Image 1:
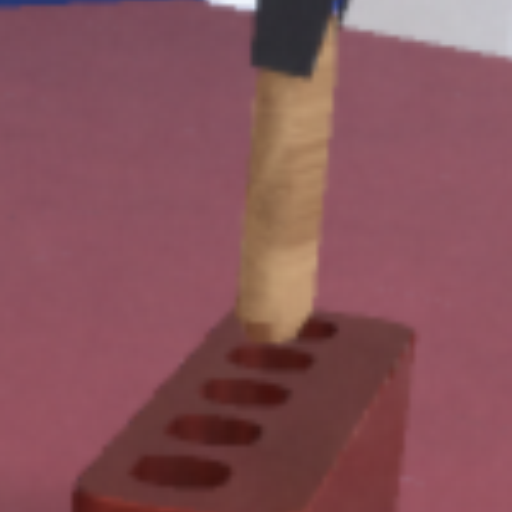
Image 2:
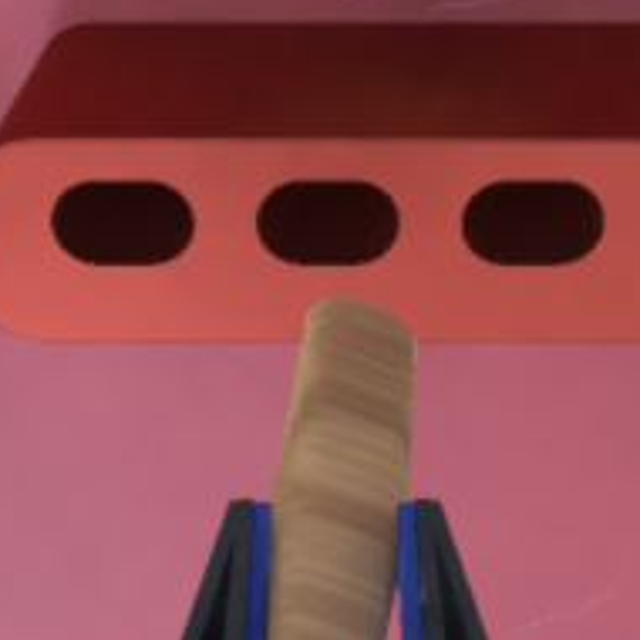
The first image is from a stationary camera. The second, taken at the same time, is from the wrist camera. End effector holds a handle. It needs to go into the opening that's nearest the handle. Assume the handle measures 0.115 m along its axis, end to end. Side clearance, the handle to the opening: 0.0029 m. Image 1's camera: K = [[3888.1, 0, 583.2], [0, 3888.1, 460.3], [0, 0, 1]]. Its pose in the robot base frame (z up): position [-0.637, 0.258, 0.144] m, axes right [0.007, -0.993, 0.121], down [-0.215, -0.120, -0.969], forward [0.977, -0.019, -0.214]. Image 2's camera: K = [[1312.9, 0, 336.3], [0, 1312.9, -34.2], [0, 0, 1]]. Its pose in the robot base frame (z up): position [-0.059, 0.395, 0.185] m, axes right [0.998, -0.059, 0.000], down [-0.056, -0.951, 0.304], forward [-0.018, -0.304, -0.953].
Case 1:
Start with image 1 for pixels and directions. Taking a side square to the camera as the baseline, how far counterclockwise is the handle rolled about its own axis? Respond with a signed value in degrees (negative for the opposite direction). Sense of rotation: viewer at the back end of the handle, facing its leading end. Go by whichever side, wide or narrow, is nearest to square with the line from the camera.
-28

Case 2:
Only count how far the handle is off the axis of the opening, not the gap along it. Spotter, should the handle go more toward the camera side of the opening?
Yes

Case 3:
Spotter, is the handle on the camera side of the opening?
No

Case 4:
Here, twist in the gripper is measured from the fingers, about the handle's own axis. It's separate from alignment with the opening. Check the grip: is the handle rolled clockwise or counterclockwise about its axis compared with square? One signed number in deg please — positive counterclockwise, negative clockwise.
-21

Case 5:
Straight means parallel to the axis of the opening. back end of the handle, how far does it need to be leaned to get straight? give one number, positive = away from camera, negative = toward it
+5°

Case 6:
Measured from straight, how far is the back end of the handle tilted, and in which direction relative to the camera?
5°, toward the camera

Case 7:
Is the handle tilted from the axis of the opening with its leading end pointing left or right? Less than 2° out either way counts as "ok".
ok

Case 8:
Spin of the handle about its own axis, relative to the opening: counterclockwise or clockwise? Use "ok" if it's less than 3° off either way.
clockwise
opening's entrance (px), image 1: x=214, y=430
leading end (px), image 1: x=271, y=336
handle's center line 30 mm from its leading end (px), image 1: x=289, y=142
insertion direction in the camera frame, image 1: [-0.12, 0.97, 0.21]
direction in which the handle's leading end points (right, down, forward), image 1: [-0.11, 0.95, 0.30]
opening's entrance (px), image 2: x=327, y=223
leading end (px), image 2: x=362, y=318
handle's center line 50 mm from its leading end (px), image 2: x=329, y=599
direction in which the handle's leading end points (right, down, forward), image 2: [0.08, -0.30, 0.95]
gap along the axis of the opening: 14.4 mm
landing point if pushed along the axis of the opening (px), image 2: x=360, y=262
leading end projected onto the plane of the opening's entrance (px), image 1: x=261, y=429
